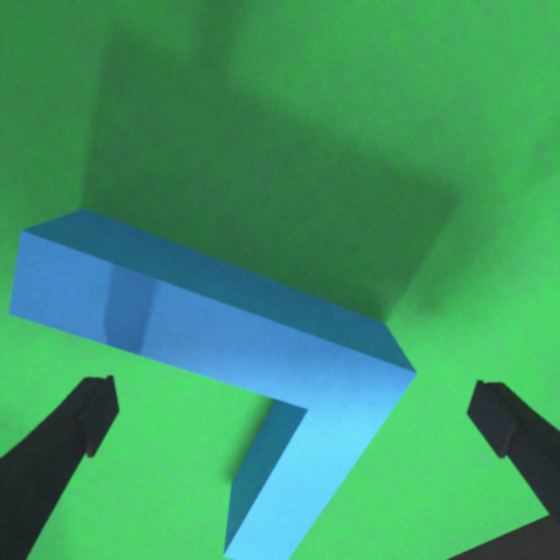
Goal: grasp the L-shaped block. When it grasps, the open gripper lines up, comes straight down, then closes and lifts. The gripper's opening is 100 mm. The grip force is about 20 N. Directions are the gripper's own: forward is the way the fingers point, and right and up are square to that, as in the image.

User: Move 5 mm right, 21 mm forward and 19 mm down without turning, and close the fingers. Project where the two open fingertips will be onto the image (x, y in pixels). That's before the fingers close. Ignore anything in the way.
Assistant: [165, 393] and [439, 396]

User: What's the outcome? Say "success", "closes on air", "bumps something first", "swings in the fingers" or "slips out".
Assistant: success
